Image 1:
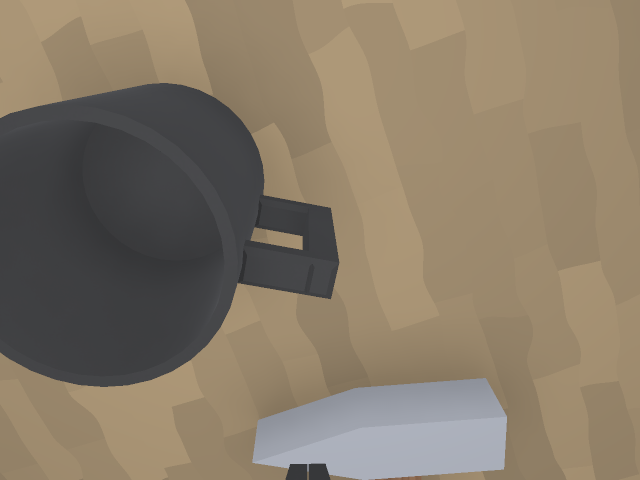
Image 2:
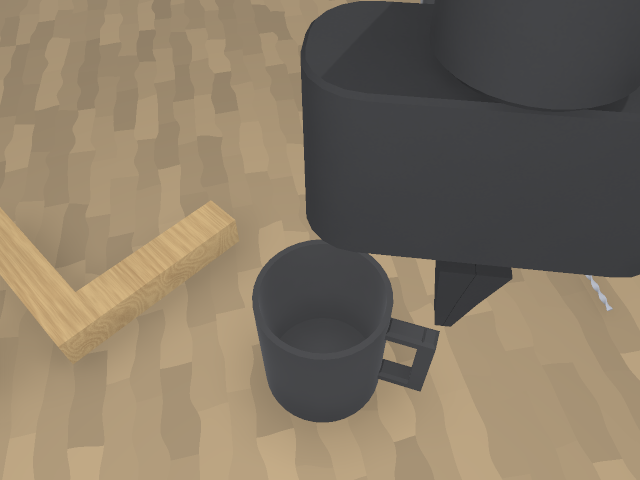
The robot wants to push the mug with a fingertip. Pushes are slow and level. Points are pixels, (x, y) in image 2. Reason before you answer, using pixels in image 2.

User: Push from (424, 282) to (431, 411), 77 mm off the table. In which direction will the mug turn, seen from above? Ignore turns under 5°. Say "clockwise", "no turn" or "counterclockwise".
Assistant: Center of mass: (332, 341)
Looking along the push, its line passes 53 mm left of the center of mass.
Pushing on the left turns it clockwise.
Answer: clockwise
